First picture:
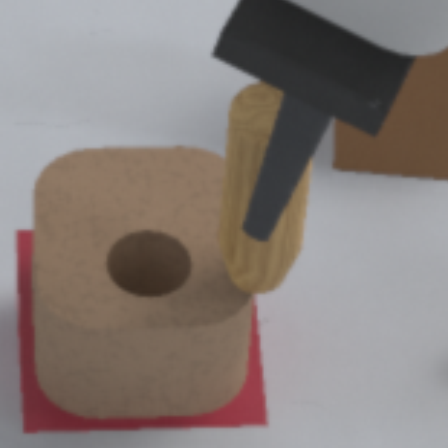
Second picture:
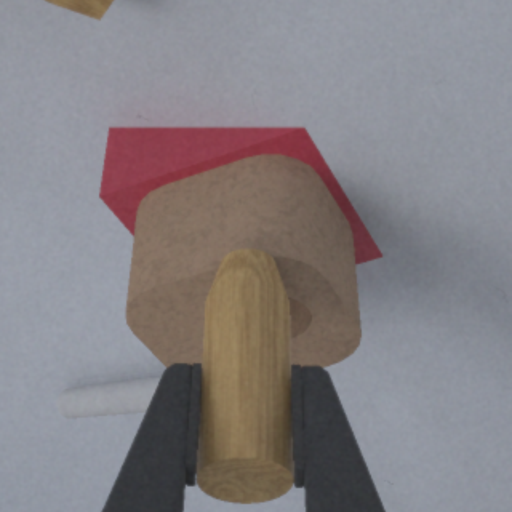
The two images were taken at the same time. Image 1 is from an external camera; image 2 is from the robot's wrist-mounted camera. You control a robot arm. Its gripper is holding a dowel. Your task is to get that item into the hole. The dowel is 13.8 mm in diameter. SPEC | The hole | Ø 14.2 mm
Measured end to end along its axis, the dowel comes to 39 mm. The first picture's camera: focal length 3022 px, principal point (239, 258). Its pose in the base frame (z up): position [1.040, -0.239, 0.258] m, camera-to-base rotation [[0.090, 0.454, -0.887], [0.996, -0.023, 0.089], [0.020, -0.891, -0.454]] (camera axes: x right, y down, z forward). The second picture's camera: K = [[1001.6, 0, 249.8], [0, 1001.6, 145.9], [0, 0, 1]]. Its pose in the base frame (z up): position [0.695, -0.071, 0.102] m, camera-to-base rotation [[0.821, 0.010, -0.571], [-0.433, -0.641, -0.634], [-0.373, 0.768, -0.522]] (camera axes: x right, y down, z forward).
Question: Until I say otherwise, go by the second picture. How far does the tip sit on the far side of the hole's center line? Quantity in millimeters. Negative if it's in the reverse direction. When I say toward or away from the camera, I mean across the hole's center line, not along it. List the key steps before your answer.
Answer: The second picture: tip at (248, 266), hole at (273, 319)
The first picture: tip at (257, 271), hole at (148, 263)
Let g be the gap along the axis, d the offset away from the second picture's camera, and s the offset to the right in the second picture
s ≈ -4.4 mm
In the second picture it looks -8.9 mm out along the axis: 0.82 g + 0.58 d + 0.01 s = -8.9
In the first picture it looks 17.9 mm across the axis (right is positive): -0.94 d - 0.34 s = 17.9
Solving: g = 1.5 mm, d = -17.5 mm
Answer: -17.5
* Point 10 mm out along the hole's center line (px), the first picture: (150, 225)
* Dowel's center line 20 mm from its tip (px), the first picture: (265, 192)
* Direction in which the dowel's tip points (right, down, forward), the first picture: [-0.06, 0.63, 0.77]
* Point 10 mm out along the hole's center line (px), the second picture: (273, 366)
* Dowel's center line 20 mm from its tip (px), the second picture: (246, 367)
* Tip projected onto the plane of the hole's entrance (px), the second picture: (248, 258)
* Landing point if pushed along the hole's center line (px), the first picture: (256, 277)
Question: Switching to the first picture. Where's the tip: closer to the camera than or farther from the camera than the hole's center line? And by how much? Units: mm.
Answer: 1.3 mm closer
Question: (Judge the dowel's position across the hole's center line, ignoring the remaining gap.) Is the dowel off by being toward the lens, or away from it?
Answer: Toward the lens, 1.3 mm.
